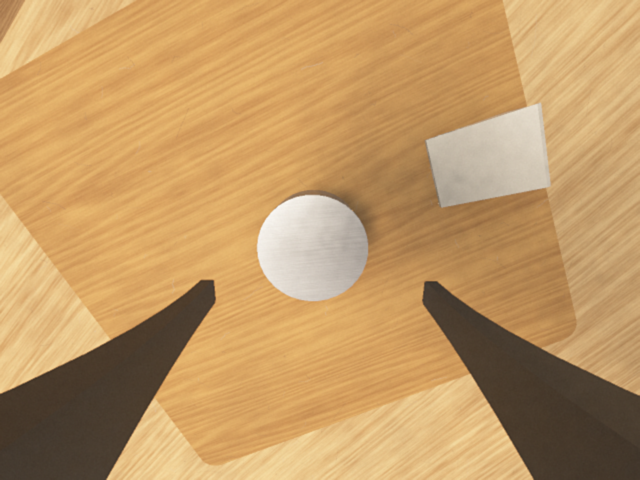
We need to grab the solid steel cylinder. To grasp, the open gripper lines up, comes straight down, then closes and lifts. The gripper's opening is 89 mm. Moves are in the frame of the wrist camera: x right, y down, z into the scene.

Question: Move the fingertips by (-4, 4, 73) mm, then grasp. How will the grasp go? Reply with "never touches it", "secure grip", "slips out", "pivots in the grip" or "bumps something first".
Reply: slips out
